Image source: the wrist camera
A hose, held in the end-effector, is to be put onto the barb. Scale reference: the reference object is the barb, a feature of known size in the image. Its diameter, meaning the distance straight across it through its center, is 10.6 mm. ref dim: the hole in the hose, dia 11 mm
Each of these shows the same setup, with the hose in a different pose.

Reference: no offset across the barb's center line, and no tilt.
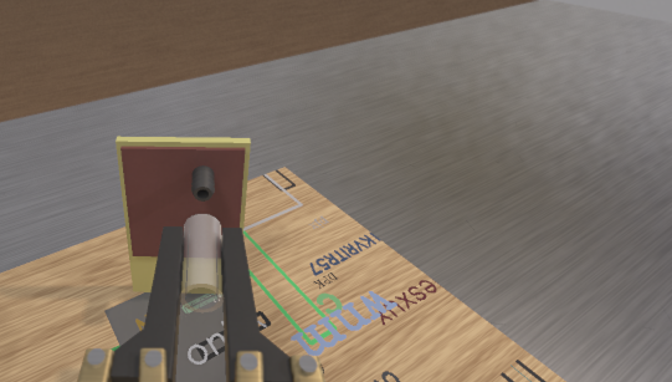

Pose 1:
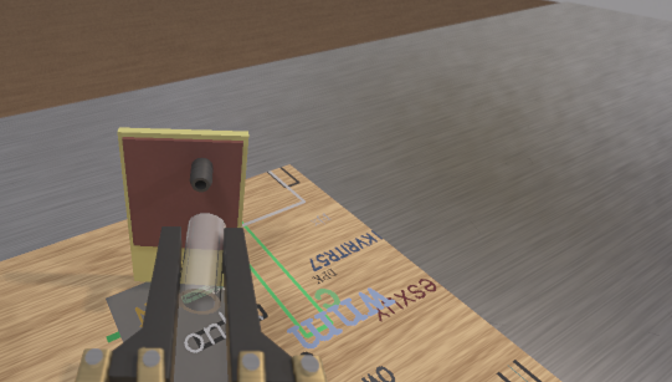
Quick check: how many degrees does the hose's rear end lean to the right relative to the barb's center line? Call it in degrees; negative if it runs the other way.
-2.4
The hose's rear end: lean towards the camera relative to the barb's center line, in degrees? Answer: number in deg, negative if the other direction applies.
-5.4
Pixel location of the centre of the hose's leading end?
(207, 225)
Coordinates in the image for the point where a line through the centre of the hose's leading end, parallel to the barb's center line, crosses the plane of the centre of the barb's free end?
(209, 185)
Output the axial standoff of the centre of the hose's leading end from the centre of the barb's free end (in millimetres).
26.1 mm

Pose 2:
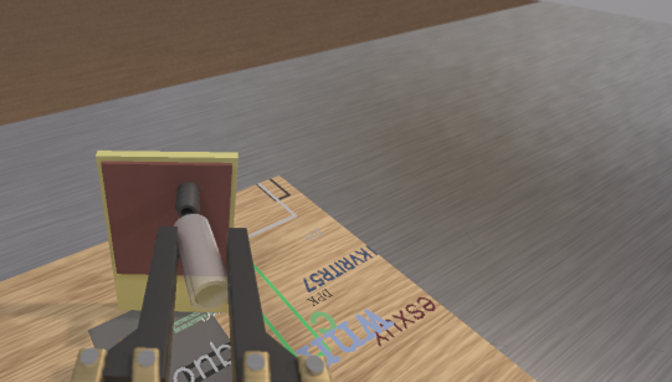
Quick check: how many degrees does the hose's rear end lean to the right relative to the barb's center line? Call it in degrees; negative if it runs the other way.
13.7
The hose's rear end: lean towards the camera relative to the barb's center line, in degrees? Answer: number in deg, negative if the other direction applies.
1.3
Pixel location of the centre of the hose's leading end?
(190, 227)
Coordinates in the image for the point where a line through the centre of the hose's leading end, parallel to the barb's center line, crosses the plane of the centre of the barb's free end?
(191, 212)
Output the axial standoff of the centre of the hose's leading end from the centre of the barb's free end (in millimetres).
8.8 mm

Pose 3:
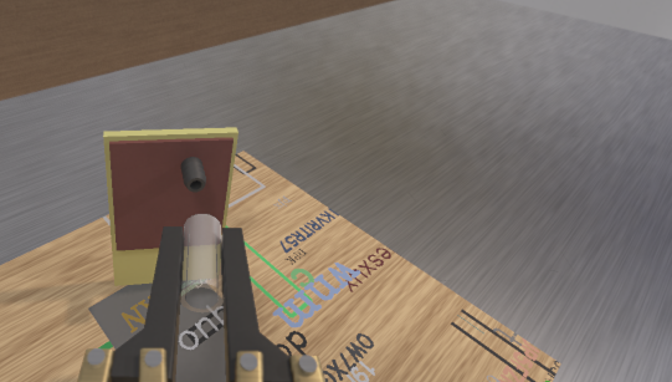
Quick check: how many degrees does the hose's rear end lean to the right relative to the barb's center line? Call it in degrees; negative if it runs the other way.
-9.0
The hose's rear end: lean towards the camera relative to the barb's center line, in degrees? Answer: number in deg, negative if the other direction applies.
4.2
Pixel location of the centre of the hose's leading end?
(202, 227)
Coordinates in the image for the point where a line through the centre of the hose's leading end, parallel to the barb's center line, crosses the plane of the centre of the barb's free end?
(193, 187)
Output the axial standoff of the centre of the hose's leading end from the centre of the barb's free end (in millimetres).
24.6 mm

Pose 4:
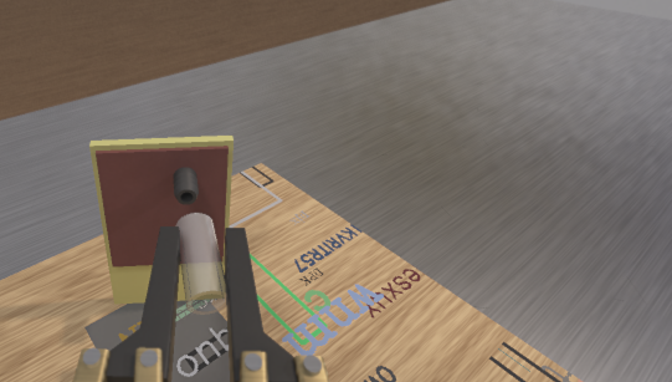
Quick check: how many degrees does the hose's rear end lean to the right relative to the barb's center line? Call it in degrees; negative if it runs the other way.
3.7
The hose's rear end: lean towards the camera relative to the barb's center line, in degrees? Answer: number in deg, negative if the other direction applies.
-7.7
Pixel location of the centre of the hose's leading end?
(194, 224)
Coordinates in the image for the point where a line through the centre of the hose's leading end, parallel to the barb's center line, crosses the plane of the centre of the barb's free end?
(192, 205)
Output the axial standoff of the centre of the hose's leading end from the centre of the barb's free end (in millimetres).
11.6 mm

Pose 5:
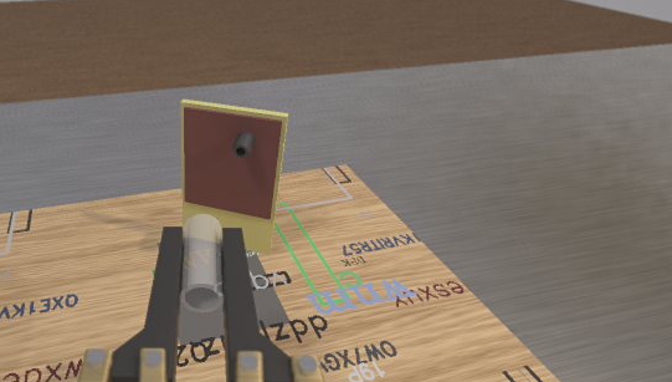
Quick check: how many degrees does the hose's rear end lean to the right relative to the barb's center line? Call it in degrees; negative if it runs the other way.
16.0
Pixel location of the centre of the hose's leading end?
(202, 227)
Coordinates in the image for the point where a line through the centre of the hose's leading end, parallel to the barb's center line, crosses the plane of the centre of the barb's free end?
(240, 140)
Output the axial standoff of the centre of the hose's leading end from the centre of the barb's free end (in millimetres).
71.2 mm

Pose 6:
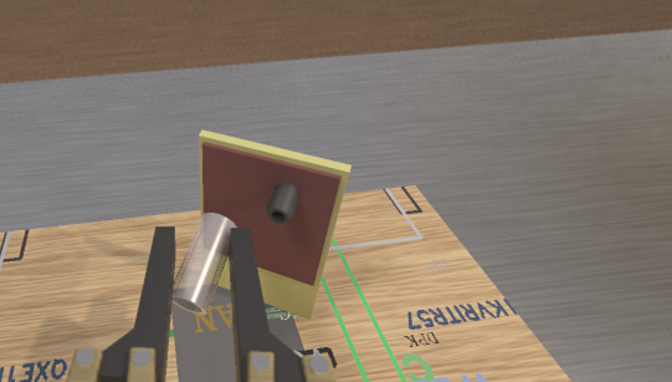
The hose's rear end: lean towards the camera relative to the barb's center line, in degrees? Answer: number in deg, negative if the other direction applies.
-13.8
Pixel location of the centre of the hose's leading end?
(219, 222)
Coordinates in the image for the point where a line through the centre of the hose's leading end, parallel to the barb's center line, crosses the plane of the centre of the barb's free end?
(228, 206)
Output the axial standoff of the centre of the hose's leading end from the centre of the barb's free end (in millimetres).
9.7 mm

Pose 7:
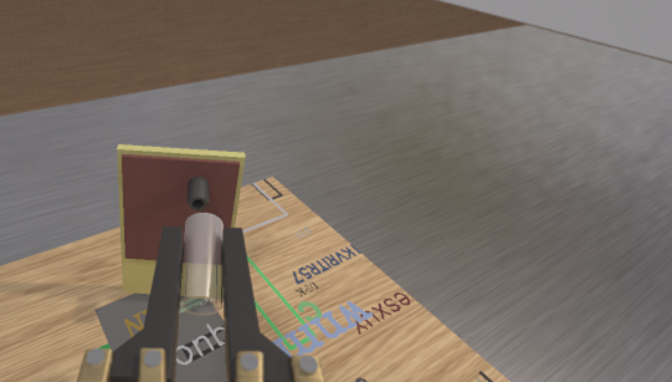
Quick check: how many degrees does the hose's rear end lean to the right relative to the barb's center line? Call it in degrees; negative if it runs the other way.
-1.6
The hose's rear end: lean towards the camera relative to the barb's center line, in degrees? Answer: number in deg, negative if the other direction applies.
-12.2
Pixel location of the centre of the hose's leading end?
(204, 223)
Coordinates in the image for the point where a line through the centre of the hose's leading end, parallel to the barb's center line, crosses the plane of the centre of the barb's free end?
(204, 183)
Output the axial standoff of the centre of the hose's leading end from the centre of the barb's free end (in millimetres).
26.1 mm
